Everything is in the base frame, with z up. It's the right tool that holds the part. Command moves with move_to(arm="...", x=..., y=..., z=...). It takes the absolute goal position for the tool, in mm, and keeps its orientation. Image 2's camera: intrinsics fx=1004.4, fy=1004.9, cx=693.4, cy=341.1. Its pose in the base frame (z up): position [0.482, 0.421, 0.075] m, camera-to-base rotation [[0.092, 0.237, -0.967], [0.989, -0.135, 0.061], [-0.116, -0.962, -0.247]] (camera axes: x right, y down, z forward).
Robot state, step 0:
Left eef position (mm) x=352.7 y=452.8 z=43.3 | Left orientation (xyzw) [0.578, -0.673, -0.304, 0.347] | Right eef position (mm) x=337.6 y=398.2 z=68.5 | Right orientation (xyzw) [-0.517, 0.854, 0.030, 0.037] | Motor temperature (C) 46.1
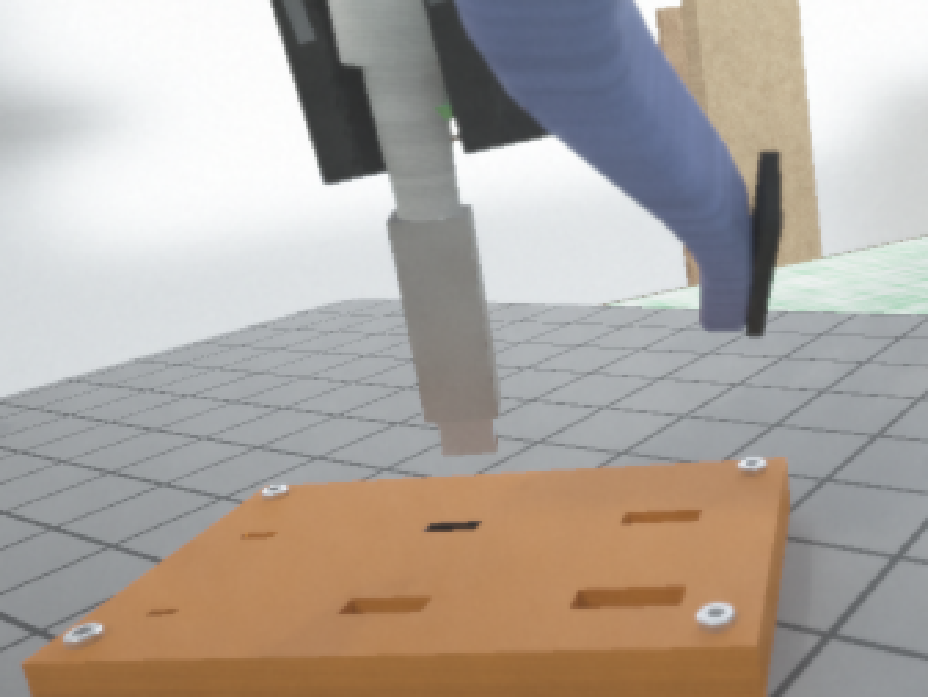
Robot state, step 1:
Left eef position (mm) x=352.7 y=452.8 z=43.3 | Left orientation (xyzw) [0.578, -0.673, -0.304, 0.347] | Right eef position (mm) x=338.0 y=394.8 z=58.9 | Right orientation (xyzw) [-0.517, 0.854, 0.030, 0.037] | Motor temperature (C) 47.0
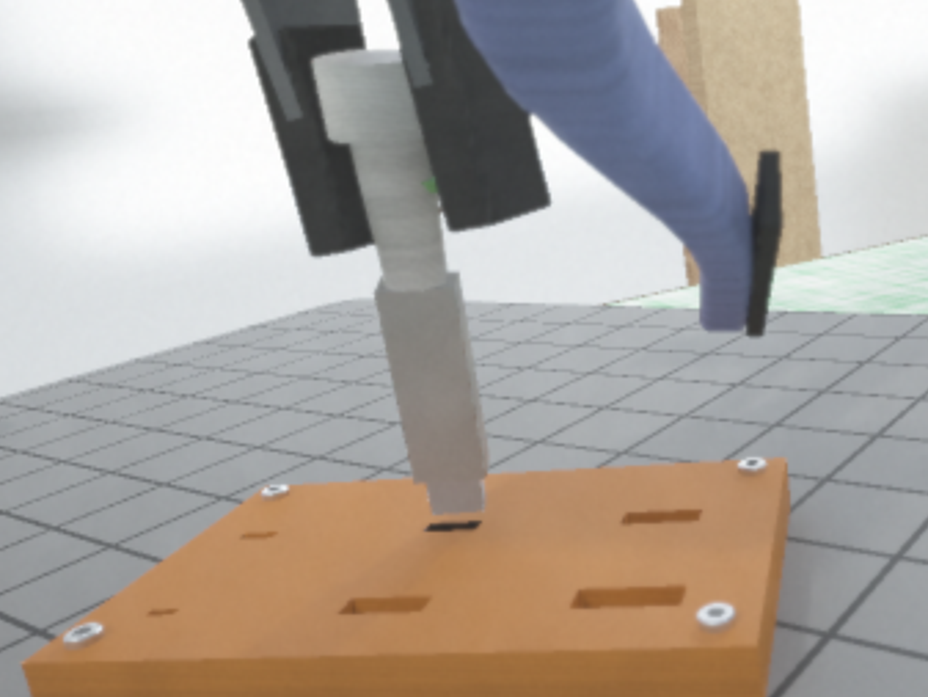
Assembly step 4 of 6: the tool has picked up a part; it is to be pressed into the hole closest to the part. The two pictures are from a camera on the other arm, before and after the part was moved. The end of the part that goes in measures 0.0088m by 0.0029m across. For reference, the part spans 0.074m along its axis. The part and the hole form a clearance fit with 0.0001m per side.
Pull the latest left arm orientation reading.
[0.578, -0.673, -0.304, 0.347]
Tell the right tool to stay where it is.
move_to(arm="right", x=338.0, y=394.8, z=58.9)
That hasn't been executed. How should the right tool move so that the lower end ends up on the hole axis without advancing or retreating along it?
move_to(arm="right", x=339.6, y=393.5, z=58.9)
